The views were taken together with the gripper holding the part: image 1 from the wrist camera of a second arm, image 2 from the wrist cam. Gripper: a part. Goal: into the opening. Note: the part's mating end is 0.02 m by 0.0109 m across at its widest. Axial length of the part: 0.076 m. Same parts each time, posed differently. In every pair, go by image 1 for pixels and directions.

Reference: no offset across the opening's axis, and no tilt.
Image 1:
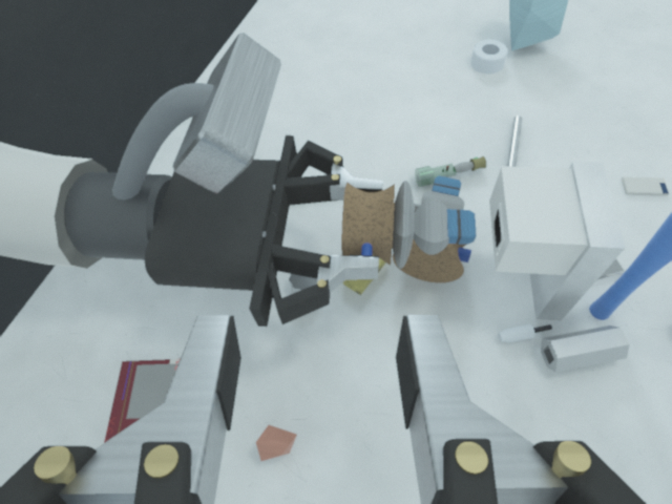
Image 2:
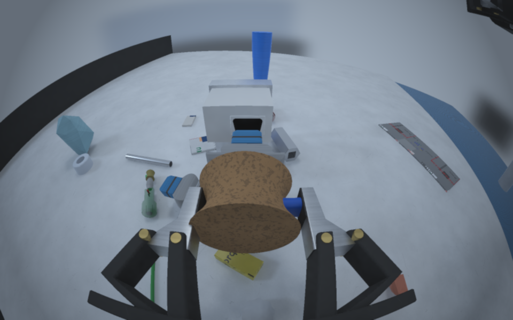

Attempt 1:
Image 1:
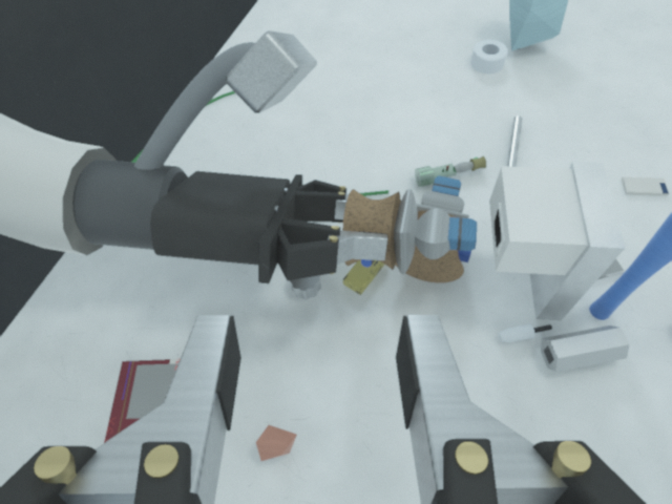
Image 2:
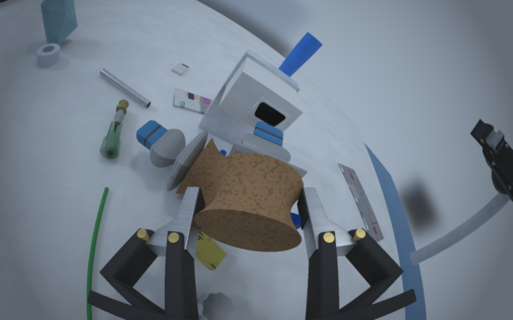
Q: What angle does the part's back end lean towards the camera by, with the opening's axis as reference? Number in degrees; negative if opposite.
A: -8
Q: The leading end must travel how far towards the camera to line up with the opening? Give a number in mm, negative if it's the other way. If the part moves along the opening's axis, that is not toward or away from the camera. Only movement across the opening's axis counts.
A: 2.5
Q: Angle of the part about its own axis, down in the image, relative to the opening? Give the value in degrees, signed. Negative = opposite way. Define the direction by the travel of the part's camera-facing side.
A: -12
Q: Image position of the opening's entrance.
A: [497, 229]
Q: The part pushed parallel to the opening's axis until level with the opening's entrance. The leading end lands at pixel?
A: [495, 237]
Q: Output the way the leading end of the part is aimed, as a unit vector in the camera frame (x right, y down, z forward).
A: [0.97, 0.08, -0.24]
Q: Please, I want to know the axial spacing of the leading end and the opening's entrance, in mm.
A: 11.3 mm

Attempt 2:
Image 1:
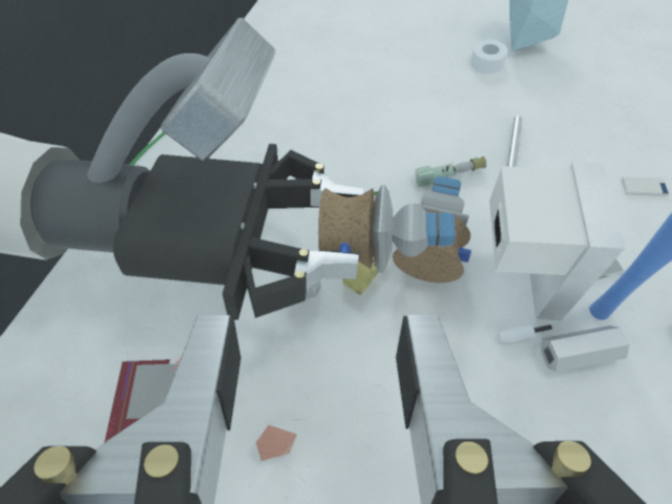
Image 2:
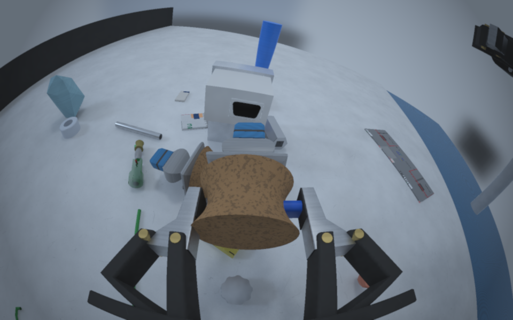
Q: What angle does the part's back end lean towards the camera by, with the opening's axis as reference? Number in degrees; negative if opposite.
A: -2
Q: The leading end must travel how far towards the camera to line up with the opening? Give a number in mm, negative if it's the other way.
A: -3.7
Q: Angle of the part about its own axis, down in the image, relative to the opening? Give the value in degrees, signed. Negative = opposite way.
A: -10
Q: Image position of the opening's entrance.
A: [497, 229]
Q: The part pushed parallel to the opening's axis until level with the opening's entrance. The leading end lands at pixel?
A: [498, 232]
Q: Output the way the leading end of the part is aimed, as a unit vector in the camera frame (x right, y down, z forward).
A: [0.99, 0.03, -0.14]
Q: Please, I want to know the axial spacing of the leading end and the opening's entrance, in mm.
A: 25.5 mm

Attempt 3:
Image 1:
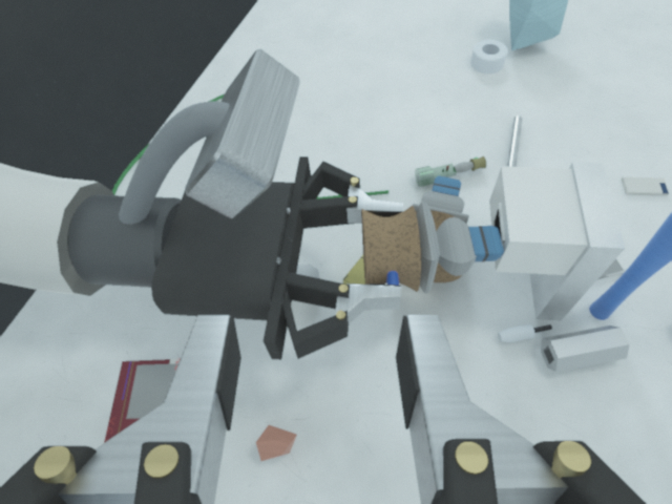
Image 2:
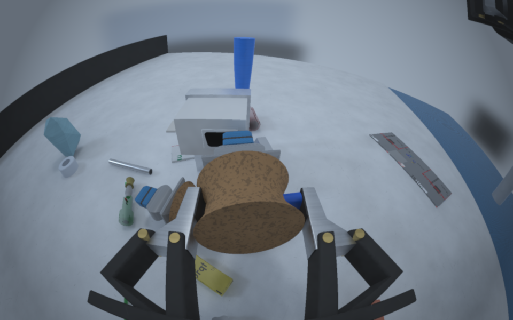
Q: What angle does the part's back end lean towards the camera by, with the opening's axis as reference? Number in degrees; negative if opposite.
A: 4
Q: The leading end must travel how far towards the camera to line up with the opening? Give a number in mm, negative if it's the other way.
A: -10.8
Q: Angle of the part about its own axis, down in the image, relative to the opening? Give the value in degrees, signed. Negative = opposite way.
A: -2
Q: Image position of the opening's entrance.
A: [497, 229]
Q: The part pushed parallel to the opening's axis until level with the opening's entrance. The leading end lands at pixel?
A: [501, 244]
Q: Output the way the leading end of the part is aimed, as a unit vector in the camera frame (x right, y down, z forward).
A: [1.00, -0.05, -0.03]
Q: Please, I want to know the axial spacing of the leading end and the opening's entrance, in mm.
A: 1.2 mm

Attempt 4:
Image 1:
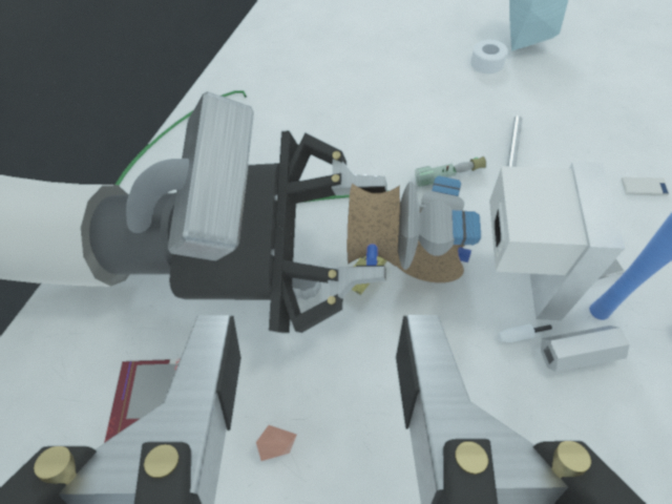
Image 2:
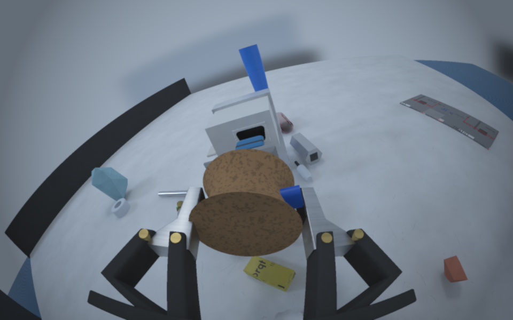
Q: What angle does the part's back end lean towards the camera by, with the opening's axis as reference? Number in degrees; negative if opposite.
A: 0
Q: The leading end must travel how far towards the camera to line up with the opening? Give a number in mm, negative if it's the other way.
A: 0.4
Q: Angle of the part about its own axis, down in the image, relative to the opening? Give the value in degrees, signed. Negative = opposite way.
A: 0
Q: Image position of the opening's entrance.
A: [497, 229]
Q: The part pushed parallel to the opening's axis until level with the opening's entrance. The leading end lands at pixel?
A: [497, 230]
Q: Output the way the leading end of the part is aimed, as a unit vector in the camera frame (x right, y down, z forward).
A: [0.99, 0.05, -0.10]
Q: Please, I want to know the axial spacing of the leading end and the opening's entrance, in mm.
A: 10.3 mm

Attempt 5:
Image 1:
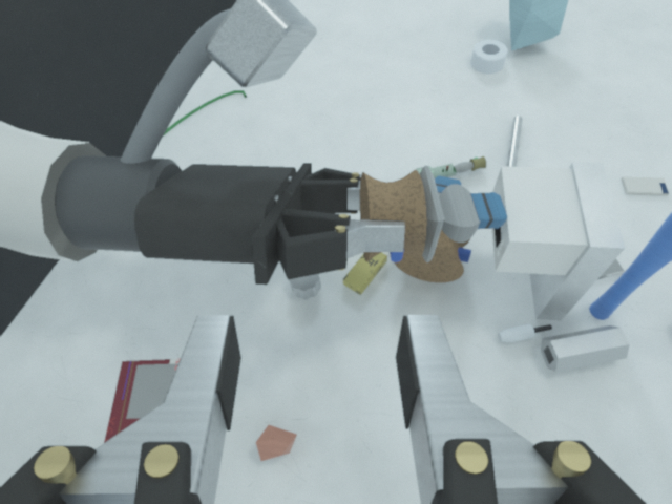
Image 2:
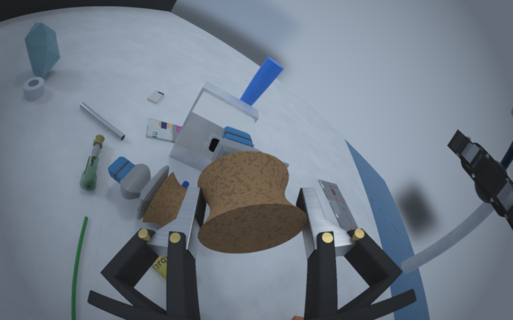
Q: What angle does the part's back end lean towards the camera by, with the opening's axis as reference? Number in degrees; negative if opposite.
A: 9
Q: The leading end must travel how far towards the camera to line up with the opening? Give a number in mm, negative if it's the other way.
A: -15.1
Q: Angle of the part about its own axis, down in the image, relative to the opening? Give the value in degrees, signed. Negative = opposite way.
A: -5
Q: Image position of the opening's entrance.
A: [497, 229]
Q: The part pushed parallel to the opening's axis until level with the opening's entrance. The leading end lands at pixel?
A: [505, 211]
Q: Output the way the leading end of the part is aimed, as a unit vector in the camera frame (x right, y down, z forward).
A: [1.00, -0.05, 0.04]
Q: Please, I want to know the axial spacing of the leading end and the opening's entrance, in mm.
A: 2.0 mm
